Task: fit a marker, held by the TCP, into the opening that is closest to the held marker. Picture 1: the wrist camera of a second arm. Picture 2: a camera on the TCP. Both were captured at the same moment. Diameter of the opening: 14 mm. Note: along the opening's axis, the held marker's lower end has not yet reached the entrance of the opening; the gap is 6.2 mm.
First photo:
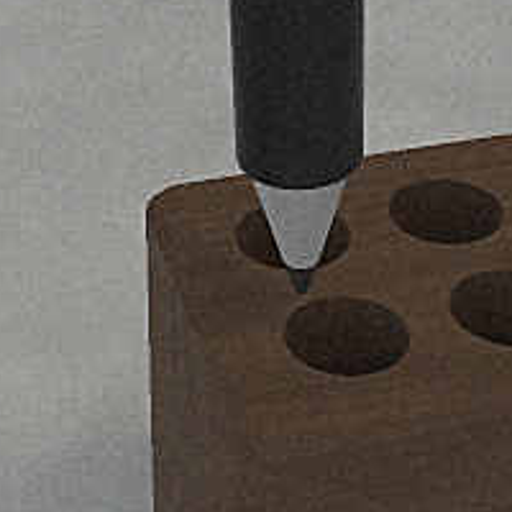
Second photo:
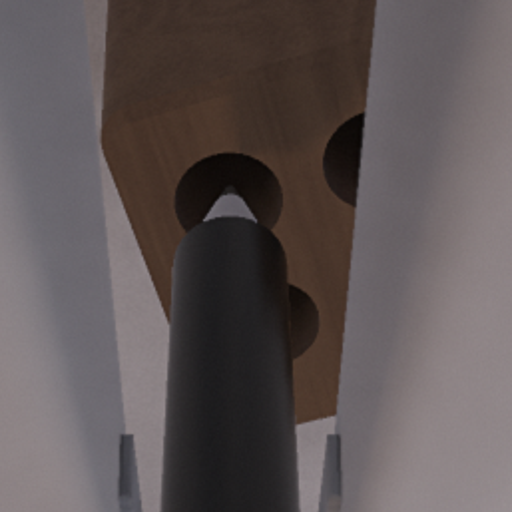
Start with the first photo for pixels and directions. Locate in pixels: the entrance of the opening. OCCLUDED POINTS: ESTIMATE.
(346, 334)

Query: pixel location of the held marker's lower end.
(301, 290)

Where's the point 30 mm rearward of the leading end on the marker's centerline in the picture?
(297, 57)

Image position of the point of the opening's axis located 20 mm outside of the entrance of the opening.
(355, 187)

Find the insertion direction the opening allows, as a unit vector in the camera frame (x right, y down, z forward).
[0.04, 0.82, 0.57]

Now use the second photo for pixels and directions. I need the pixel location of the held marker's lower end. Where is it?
(230, 191)

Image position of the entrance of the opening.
(228, 202)

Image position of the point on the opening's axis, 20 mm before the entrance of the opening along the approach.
(234, 289)

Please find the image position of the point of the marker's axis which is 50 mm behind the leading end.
(230, 429)

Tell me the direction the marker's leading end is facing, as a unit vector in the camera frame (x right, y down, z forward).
[0.00, -0.67, 0.74]

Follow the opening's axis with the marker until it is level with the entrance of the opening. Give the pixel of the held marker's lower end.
(228, 165)

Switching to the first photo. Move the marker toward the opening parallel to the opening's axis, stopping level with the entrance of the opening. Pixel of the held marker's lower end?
(299, 334)

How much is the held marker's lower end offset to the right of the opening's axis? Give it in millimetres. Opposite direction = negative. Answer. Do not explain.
-5

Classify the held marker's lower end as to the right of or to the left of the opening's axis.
Left

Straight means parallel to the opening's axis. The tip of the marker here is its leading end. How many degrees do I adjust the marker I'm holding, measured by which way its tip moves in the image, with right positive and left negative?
-3°

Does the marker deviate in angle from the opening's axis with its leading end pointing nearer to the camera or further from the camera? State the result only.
Further

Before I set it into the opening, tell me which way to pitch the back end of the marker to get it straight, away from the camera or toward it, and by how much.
Away from the camera by 2°
